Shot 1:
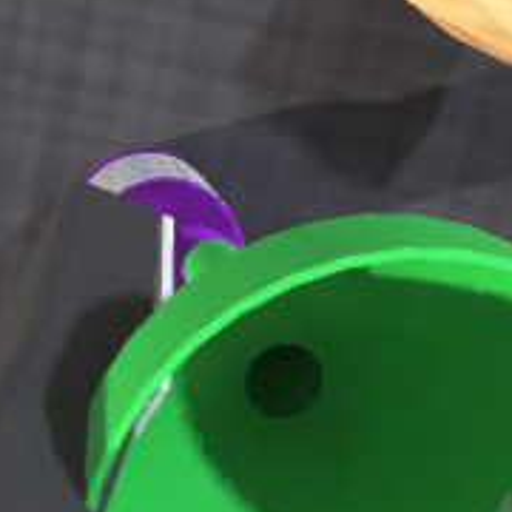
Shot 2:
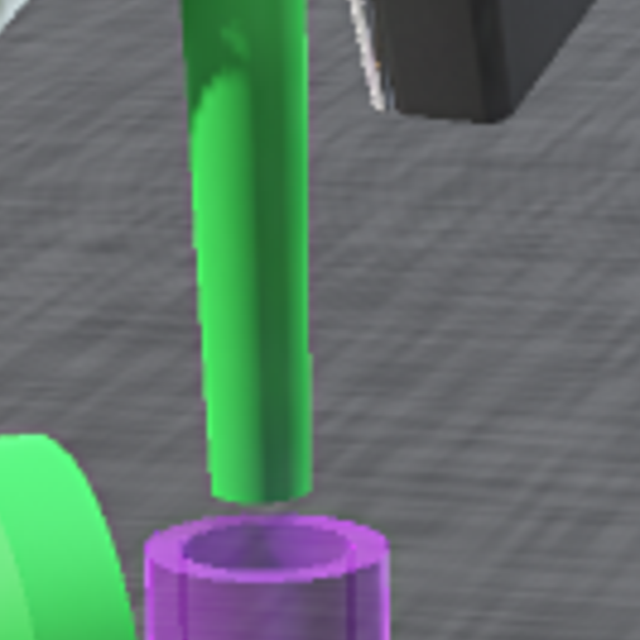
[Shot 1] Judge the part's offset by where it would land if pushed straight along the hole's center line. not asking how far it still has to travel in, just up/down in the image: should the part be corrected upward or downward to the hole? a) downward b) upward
a
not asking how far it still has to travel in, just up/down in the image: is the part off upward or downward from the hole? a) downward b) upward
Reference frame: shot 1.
b
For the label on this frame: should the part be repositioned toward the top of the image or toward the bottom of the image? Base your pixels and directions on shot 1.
Bottom
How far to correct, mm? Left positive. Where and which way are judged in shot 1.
-1.2 mm
